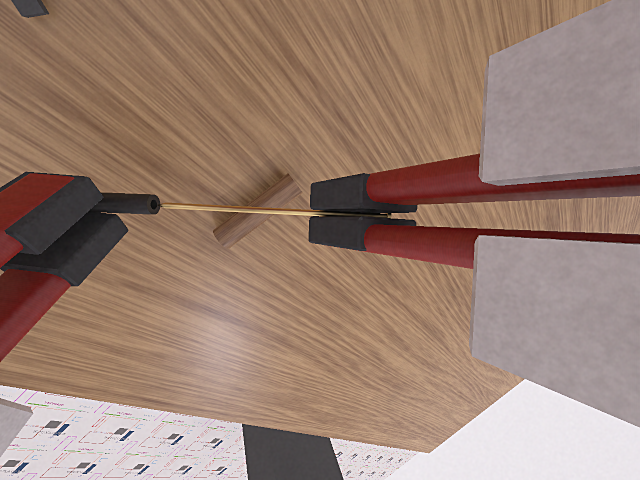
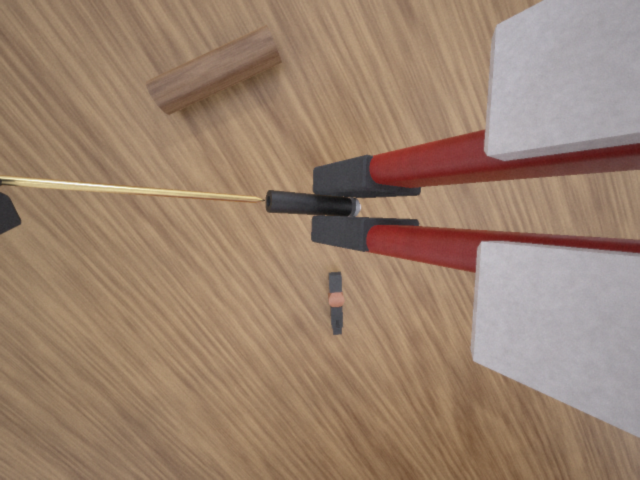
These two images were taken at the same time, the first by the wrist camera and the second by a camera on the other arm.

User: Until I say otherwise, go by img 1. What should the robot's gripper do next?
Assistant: It's lined up and straight, so push it straight in.
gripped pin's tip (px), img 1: (157, 205)
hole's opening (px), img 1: (153, 204)
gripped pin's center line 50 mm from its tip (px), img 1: (318, 213)
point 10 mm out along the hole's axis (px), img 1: (185, 205)
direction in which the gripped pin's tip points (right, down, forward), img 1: [-1.00, -0.05, 0.04]
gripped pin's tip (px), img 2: (264, 200)
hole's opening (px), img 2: (268, 201)
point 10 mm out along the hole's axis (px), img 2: (230, 198)
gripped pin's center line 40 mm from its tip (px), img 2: (67, 185)
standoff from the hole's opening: 1 mm
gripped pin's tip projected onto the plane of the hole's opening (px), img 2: (268, 200)
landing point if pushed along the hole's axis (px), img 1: (154, 204)

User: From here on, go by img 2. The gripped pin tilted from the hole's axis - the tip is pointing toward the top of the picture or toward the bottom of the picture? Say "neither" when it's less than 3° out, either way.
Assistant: neither
